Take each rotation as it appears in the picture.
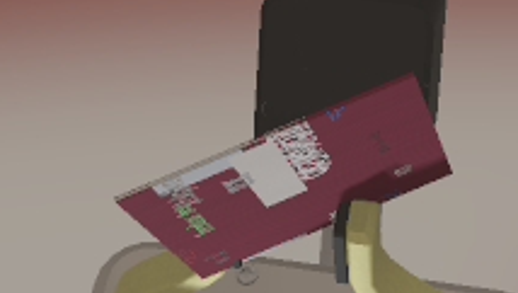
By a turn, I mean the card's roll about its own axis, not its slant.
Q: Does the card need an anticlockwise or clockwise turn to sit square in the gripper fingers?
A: Clockwise
